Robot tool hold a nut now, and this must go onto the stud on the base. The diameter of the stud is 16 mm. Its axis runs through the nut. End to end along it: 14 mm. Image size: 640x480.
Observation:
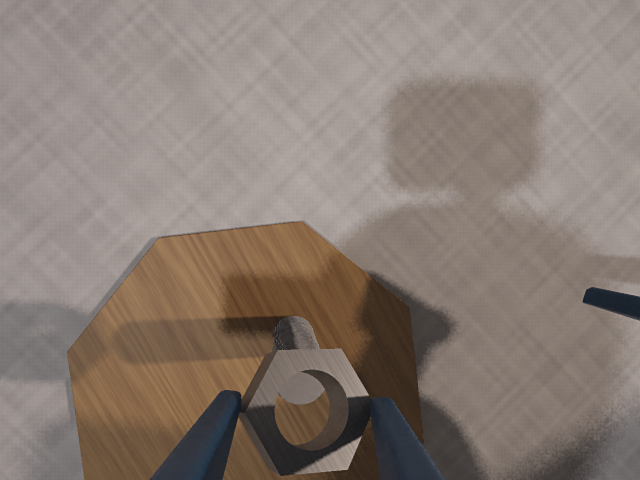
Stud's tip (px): (300,378)
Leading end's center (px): (296,407)
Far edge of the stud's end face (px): (304,403)
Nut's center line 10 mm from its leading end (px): (307,408)
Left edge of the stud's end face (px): (275,382)
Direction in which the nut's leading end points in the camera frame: [-0.30, 0.27, 0.92]
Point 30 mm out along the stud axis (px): (307,417)
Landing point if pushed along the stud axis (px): (293,381)

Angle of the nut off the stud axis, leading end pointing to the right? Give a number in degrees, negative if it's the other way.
-15

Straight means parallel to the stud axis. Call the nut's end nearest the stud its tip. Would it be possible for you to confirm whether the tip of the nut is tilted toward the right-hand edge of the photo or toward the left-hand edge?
It is tilted toward the left-hand edge.

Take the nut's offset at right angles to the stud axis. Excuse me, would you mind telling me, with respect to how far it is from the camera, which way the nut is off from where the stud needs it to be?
Too far from the camera

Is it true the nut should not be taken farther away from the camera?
Yes

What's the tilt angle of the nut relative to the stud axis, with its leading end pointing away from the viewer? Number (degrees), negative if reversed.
+16

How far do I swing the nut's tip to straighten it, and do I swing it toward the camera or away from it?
16°, toward the camera
